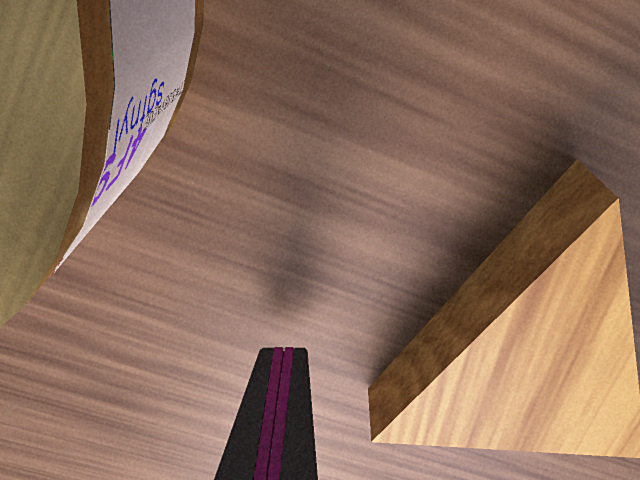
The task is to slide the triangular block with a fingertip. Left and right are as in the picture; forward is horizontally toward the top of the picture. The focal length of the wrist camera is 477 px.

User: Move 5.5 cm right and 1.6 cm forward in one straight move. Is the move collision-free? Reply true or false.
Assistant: false

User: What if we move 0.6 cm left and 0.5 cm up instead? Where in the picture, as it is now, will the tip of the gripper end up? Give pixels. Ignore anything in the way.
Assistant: (251, 377)

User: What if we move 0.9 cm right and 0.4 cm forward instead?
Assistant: (331, 342)
